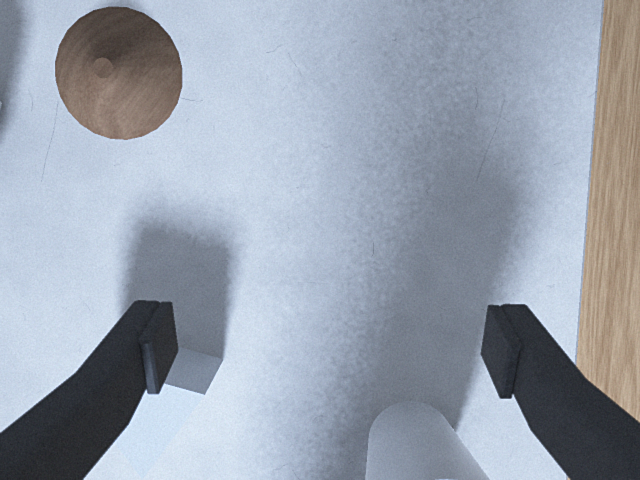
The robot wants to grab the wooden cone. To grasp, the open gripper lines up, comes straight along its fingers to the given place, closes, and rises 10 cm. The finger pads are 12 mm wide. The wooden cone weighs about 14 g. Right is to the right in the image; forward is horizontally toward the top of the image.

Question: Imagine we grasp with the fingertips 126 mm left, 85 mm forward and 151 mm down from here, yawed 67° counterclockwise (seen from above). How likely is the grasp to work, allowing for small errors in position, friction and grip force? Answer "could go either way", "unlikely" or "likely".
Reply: unlikely
